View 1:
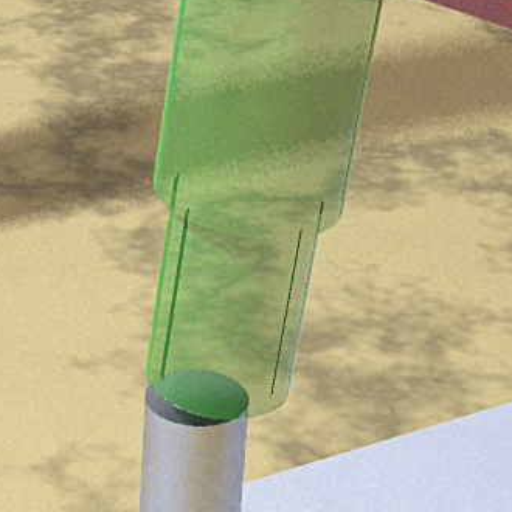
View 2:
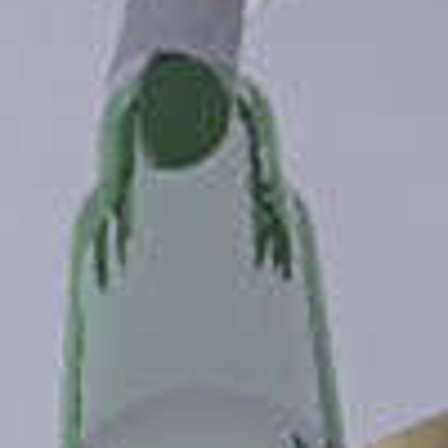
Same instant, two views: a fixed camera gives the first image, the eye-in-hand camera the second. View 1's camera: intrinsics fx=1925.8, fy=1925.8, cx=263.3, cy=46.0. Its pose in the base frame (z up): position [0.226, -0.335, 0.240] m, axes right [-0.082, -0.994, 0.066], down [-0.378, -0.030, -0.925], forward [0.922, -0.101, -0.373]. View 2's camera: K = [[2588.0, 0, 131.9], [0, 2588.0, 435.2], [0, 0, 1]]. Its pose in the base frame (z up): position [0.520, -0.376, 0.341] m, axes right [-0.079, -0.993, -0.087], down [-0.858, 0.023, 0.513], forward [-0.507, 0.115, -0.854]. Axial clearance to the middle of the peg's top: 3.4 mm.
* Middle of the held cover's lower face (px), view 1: (217, 379)
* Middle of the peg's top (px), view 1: (197, 397)
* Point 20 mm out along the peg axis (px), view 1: (206, 247)
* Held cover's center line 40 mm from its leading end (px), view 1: (269, 68)
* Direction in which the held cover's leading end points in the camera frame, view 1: [-0.15, 0.92, 0.37]
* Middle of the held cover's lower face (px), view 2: (187, 140)
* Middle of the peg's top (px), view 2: (166, 111)
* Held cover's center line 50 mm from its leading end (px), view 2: (199, 407)
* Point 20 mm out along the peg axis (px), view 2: (149, 203)
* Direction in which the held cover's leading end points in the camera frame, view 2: [0.00, -0.51, 0.86]
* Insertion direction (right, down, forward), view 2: [0.09, -0.51, 0.85]
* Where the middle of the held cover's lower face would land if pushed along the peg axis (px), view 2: (190, 125)
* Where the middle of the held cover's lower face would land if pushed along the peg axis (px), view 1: (215, 404)
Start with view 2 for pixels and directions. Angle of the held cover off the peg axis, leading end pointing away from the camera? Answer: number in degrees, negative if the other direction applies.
+1
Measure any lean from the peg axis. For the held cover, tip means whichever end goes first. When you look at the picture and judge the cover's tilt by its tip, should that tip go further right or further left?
The tip should go further right.
